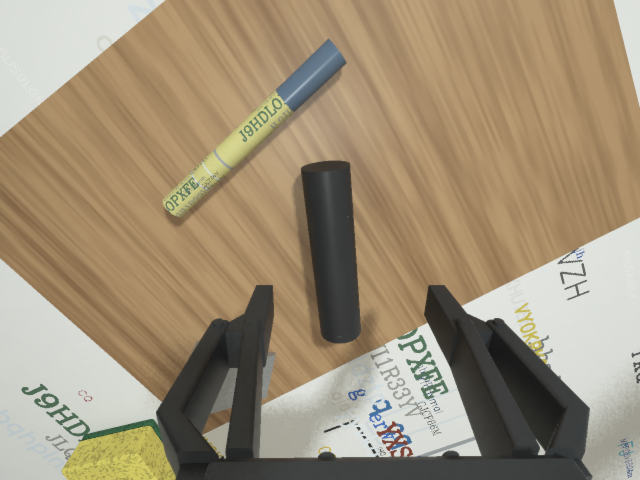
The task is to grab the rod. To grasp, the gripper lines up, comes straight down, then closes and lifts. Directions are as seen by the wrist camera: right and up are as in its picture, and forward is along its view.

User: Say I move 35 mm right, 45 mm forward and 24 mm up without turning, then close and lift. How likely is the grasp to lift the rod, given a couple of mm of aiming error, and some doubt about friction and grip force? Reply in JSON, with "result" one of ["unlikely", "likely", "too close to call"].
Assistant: {"result": "unlikely"}

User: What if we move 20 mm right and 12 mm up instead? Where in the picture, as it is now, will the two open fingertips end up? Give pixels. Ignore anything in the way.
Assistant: [309, 279] and [461, 279]

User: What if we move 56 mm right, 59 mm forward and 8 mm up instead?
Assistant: [363, 275] and [479, 275]

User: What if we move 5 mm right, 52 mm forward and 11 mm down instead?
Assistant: [290, 303] and [410, 303]

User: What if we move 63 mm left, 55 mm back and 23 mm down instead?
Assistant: [94, 382] and [309, 380]

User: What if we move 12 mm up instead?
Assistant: [273, 278] and [426, 279]

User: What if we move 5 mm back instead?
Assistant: [272, 302] and [428, 302]

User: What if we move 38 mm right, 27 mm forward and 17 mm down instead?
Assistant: [339, 320] and [473, 320]

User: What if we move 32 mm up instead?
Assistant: [272, 241] and [425, 242]
